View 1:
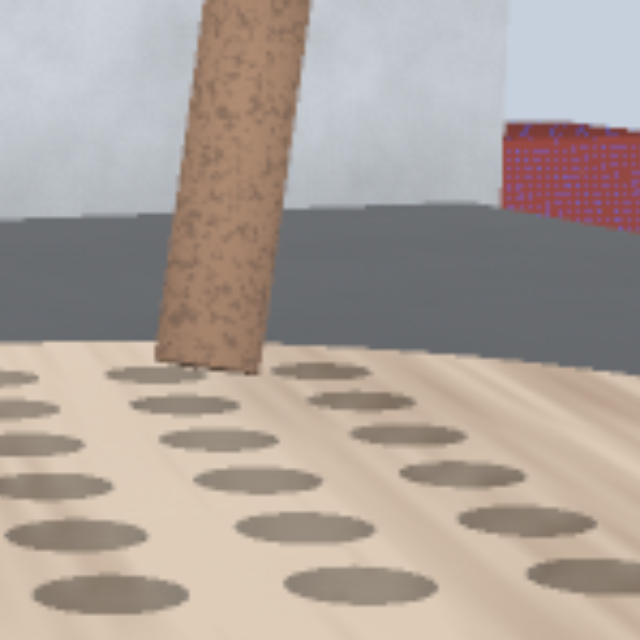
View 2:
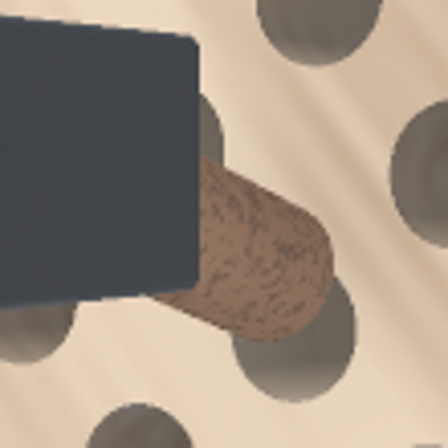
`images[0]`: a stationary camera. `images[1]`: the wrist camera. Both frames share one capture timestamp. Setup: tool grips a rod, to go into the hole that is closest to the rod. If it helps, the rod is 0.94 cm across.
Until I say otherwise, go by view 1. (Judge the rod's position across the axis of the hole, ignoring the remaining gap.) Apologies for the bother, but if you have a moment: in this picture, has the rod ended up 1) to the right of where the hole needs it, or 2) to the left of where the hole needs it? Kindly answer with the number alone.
1

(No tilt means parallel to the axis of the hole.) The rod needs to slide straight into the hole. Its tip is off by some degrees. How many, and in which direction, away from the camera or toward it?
12 degrees, toward the camera.

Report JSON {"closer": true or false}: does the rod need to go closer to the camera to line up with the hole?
{"closer": true}

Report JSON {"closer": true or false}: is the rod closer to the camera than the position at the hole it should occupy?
{"closer": false}

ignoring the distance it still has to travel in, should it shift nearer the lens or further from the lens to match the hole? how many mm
nearer the lens, 3.3 mm

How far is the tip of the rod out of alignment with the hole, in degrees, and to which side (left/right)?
7 degrees, left

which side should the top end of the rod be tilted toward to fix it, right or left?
left
